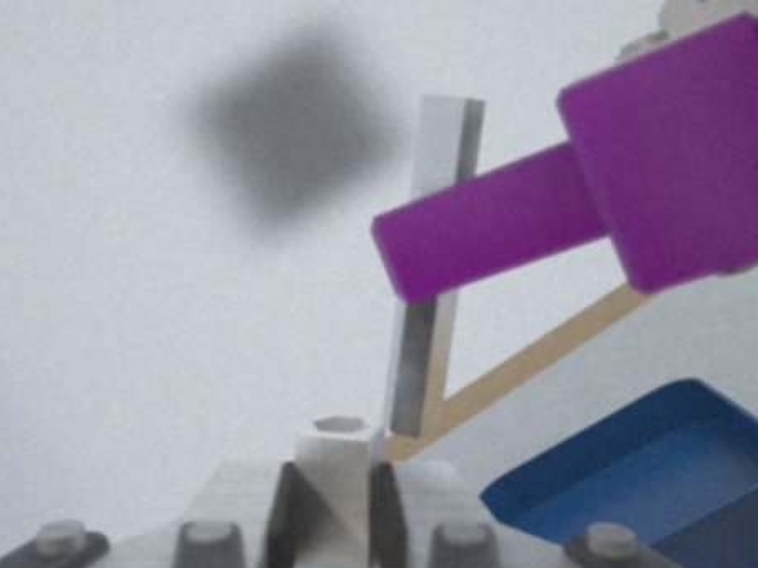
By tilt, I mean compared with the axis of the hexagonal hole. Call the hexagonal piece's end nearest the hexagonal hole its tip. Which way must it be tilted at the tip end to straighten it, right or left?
right
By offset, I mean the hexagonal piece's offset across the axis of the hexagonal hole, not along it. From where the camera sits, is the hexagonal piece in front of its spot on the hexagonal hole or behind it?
in front
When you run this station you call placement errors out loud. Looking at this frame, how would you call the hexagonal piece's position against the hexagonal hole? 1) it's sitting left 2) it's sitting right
2
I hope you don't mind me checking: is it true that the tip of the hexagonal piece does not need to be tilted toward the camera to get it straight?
No
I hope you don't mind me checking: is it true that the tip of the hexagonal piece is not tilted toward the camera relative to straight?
Yes
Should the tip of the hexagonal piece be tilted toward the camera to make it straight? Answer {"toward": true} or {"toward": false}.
{"toward": true}
